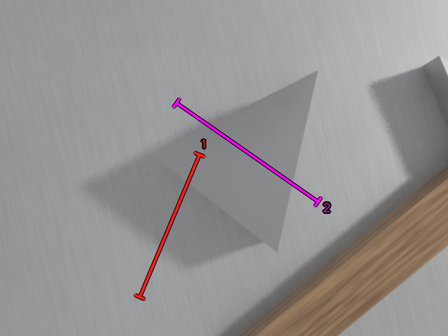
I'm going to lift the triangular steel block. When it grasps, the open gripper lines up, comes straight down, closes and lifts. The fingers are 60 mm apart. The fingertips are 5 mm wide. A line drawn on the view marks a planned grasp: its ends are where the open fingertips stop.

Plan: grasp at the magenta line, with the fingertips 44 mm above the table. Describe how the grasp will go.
The fingers miss it, and close on air.
